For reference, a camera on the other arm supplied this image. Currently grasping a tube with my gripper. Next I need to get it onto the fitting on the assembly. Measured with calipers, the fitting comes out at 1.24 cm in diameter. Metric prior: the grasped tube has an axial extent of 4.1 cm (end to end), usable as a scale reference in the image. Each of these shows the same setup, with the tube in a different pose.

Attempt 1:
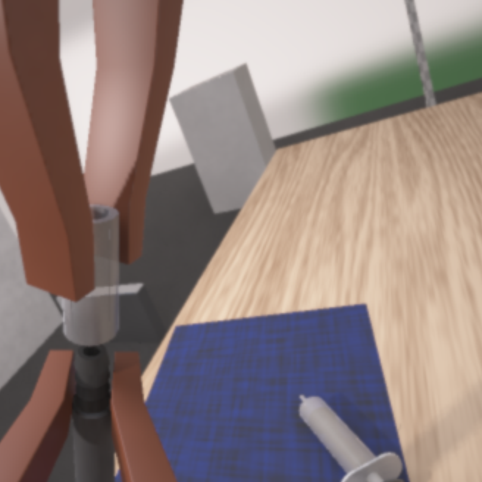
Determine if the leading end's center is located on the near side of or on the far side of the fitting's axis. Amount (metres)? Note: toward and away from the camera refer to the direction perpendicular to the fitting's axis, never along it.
0.0000 m

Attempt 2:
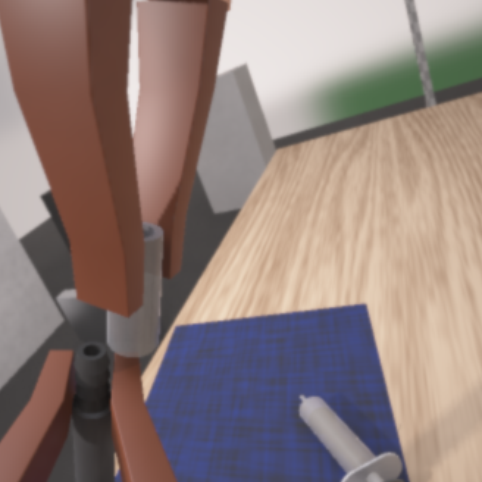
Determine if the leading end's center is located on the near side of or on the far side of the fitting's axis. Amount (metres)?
0.0025 m to the far side

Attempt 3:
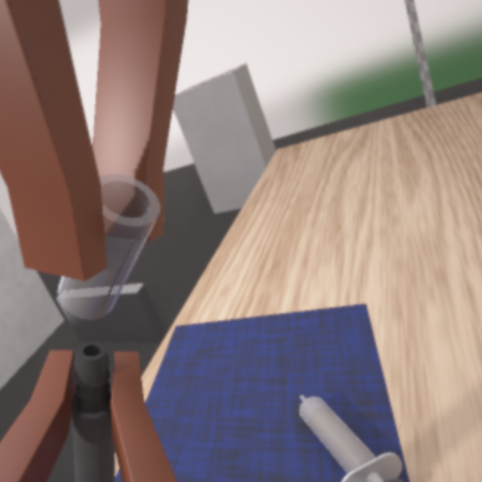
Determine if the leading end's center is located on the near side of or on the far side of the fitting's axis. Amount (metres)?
0.0044 m to the near side

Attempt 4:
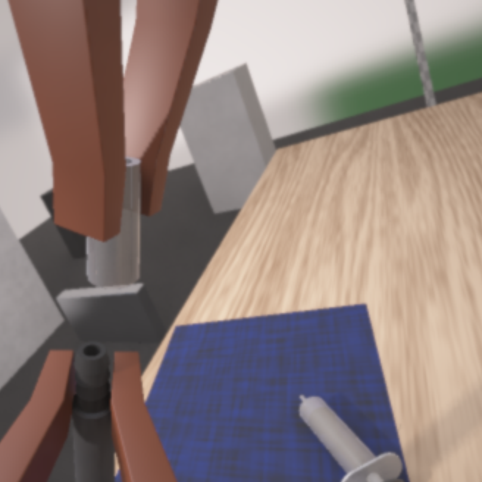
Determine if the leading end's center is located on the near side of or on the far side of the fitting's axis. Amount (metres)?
0.0111 m to the far side
